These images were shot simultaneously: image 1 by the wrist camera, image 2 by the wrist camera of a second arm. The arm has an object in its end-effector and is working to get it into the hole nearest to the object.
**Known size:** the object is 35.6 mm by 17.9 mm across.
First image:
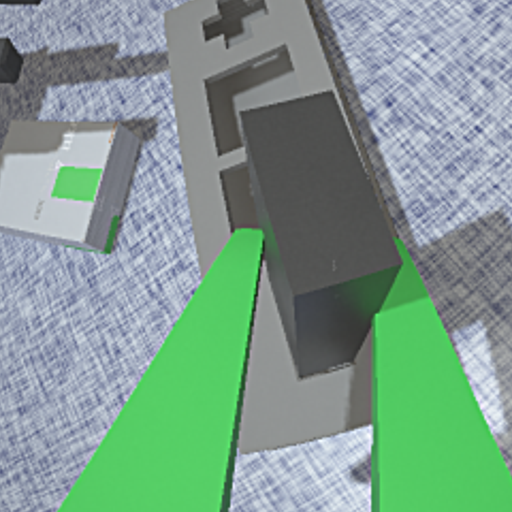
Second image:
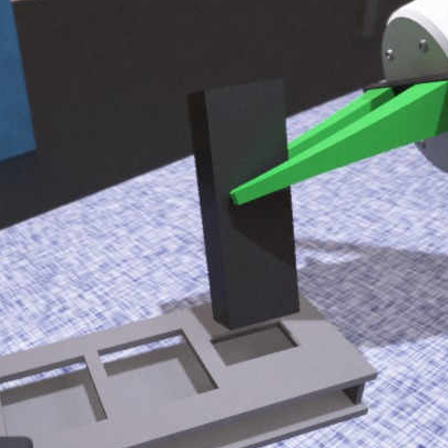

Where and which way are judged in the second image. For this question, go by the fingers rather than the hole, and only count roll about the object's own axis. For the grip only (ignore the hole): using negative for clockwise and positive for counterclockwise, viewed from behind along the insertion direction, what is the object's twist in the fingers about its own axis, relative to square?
20.6°

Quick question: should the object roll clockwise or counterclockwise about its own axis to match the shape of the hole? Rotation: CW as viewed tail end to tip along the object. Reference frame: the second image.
clockwise

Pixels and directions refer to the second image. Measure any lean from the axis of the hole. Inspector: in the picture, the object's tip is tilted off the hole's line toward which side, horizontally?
Right

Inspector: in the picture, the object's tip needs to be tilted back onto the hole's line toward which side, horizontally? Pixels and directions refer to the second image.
Left

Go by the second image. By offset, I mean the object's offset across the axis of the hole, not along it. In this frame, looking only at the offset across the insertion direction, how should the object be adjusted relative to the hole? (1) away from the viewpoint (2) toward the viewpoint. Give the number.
2

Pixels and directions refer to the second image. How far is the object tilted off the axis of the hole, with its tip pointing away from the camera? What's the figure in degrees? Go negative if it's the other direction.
-18.3

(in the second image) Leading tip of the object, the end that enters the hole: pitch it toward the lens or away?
Away
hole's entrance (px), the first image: [311, 321]
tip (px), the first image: [309, 319]
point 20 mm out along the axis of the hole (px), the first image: [290, 313]
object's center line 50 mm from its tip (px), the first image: [311, 276]
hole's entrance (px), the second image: [253, 341]
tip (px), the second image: [256, 316]
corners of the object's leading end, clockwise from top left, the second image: [213, 319], [279, 302], [299, 312], [230, 330]
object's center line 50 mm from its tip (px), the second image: [245, 210]
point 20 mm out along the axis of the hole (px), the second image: [256, 308]
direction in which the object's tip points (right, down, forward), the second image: [0.15, 0.95, 0.28]
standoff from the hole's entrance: 12.5 mm
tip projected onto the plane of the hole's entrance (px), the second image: [254, 336]
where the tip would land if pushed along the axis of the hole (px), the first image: [322, 324]
